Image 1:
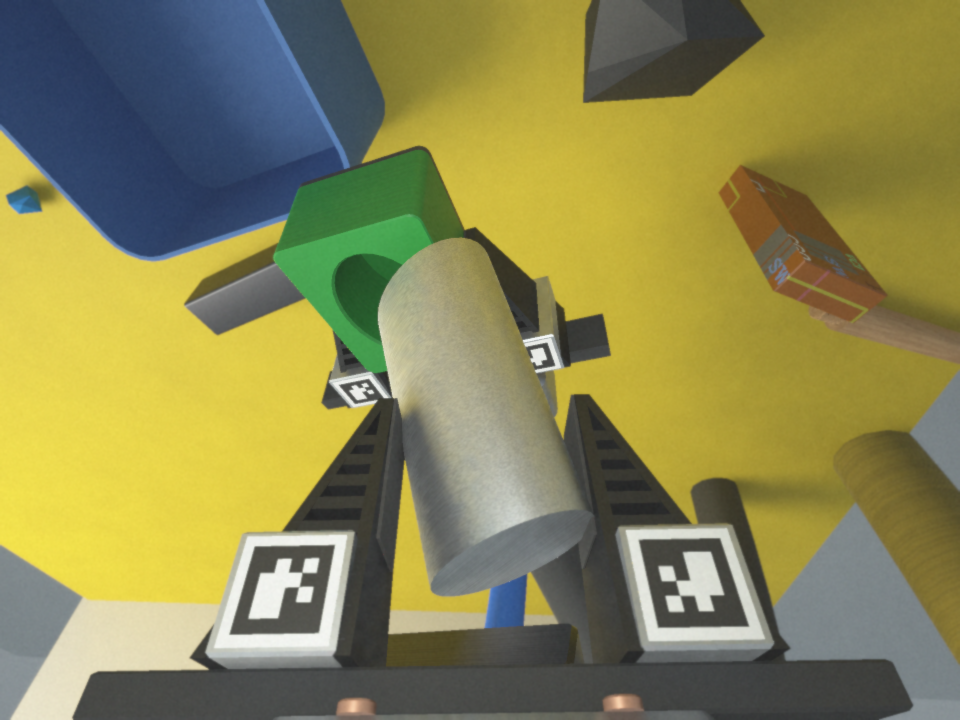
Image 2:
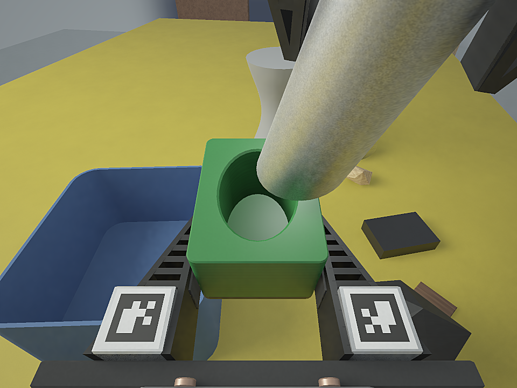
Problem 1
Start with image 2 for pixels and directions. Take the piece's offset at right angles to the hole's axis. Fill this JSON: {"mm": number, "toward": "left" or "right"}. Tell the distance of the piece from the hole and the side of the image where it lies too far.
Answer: {"mm": 15, "toward": "right"}

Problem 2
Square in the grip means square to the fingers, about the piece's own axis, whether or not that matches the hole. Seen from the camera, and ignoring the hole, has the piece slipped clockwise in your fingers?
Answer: Yes

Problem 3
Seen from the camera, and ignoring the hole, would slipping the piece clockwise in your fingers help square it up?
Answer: No

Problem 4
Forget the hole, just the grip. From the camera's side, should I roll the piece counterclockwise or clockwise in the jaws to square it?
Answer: counterclockwise

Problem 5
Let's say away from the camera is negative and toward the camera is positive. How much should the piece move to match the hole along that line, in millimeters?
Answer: +8 mm

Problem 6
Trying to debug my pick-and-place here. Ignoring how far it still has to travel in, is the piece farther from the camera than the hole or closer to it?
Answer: Farther

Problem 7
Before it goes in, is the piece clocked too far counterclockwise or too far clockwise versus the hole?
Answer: clockwise

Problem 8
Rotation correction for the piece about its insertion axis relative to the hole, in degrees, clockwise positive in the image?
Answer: -49

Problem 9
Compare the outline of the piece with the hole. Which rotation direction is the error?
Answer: Clockwise

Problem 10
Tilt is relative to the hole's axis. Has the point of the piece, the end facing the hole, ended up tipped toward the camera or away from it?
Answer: Away from it

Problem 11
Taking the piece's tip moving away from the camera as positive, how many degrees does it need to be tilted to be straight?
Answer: -4°

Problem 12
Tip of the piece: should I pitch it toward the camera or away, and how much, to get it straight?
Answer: Toward, 4°

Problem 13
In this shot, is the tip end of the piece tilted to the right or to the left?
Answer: It's tilted to the left.

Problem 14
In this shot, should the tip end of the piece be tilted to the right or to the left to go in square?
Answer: It should be tilted to the right.

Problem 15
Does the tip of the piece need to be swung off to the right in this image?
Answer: Yes.
